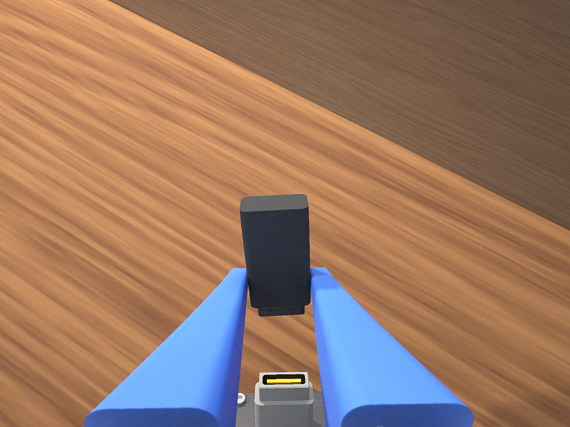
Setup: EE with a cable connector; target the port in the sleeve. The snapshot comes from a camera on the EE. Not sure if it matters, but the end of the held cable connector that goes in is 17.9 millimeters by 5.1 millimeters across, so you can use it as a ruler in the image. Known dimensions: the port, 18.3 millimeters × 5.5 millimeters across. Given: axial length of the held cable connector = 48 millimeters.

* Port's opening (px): (283, 379)
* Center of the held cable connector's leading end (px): (281, 311)
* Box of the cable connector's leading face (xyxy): [258, 305, 304, 317]
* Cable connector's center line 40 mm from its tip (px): (275, 222)
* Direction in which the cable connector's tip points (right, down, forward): [0.05, 0.87, 0.49]
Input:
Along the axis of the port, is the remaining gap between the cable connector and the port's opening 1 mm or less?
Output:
No
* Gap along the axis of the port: 35.6 mm
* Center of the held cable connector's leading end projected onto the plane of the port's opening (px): (282, 379)
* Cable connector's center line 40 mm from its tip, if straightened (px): (281, 217)
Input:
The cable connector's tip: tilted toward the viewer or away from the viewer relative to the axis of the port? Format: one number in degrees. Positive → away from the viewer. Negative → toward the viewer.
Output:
+5
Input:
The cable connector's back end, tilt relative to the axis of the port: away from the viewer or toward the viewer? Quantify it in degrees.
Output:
Toward, 5 degrees
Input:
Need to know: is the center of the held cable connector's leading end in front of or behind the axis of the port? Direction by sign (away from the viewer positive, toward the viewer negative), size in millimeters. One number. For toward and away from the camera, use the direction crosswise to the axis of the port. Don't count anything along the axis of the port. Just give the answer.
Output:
+0.1
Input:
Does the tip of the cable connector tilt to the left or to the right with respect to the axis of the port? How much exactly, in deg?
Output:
Right, 3 degrees
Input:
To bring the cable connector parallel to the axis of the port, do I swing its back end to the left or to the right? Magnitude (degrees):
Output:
Right, 3 degrees
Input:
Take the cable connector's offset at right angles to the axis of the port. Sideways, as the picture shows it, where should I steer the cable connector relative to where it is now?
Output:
Further right
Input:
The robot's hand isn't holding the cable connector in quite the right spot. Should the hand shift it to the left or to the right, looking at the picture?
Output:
It should shift it to the right.
